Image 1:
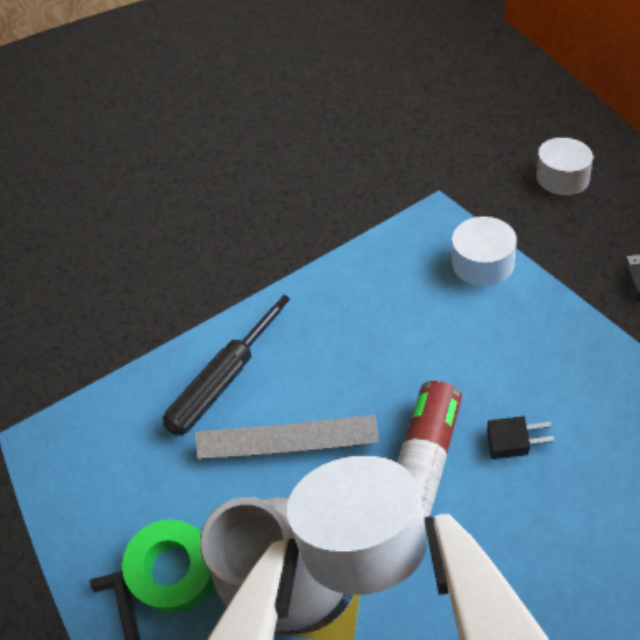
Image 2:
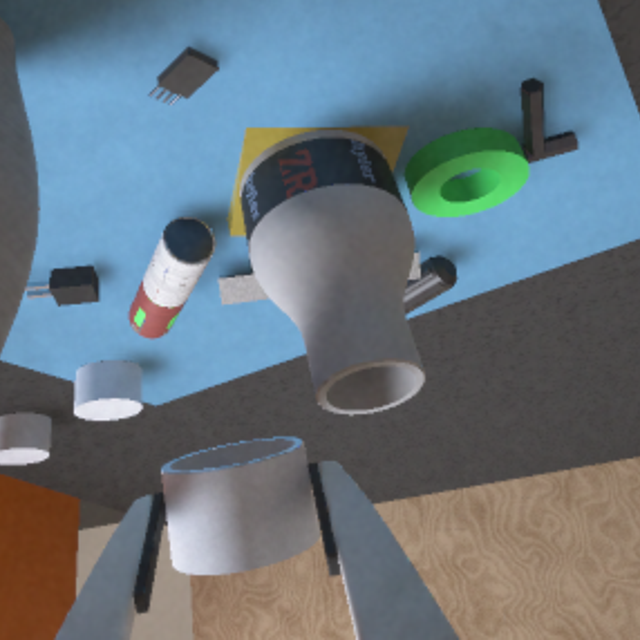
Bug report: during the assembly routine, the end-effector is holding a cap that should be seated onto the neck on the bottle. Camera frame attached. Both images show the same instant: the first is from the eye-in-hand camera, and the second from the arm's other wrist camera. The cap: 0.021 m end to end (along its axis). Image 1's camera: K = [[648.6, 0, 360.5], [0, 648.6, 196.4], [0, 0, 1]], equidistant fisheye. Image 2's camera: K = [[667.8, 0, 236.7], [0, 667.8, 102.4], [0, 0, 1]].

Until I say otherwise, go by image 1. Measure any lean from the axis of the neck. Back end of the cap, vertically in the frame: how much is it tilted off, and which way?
29°, up
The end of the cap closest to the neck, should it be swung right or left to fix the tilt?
It should be swung left.
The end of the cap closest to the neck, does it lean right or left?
It leans right.
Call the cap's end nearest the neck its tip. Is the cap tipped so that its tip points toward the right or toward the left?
Its tip points toward the right.
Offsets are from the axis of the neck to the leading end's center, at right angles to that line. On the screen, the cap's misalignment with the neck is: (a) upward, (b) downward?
(b) downward
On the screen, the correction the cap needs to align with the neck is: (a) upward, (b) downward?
(a) upward
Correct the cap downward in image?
No
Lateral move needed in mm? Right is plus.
-41.0 mm
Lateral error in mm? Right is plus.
41.0 mm
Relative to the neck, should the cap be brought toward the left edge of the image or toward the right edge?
It should be brought toward the left edge.
